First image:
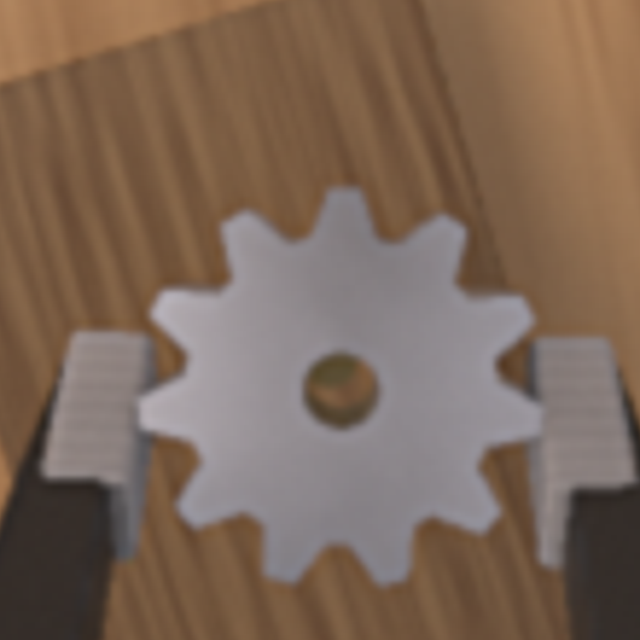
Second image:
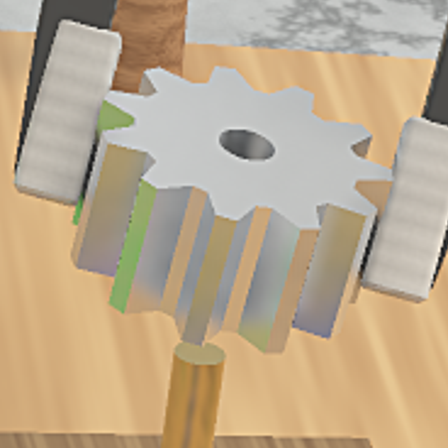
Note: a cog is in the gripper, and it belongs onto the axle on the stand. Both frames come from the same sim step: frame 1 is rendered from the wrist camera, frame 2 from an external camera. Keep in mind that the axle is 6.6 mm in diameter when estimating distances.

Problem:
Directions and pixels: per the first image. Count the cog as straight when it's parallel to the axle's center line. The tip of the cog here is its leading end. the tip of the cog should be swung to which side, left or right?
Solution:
left

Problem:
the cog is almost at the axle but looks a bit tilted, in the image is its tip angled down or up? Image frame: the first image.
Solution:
its tip is angled down.
